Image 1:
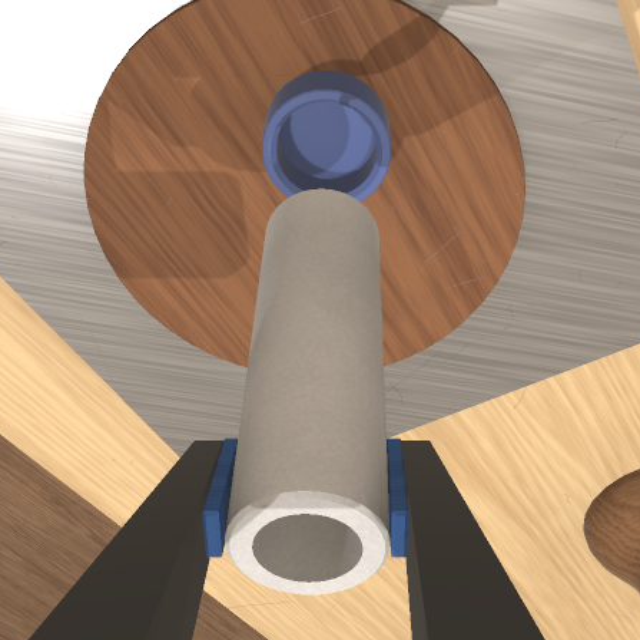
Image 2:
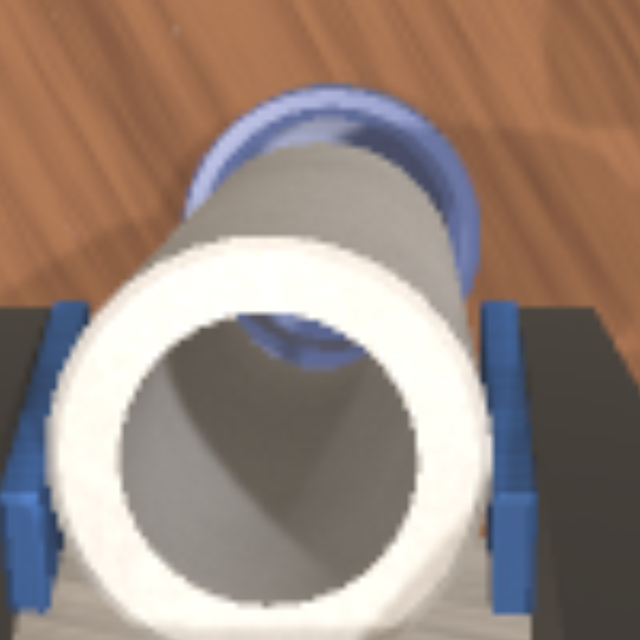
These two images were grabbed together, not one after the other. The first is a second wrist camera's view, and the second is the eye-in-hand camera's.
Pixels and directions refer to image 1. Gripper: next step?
It's lined up and straight, so slide it straight in.
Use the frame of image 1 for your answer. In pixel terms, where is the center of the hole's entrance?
(326, 153)
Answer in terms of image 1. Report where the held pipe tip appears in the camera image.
(322, 240)
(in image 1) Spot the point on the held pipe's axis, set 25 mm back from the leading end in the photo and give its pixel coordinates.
(319, 305)
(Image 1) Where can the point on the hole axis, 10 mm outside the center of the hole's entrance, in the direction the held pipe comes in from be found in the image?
(325, 172)
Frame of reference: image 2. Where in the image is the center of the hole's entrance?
(331, 236)
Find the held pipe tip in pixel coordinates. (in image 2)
(318, 278)
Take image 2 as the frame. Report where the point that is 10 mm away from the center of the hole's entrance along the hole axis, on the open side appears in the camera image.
(329, 245)
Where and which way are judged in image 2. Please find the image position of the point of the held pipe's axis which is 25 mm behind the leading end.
(309, 312)
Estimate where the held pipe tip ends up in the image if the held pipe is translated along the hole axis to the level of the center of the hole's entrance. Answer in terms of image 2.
(329, 235)
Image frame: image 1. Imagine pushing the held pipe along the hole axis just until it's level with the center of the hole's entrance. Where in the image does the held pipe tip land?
(327, 154)
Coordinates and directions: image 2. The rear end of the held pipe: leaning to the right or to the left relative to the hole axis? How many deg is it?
0 deg
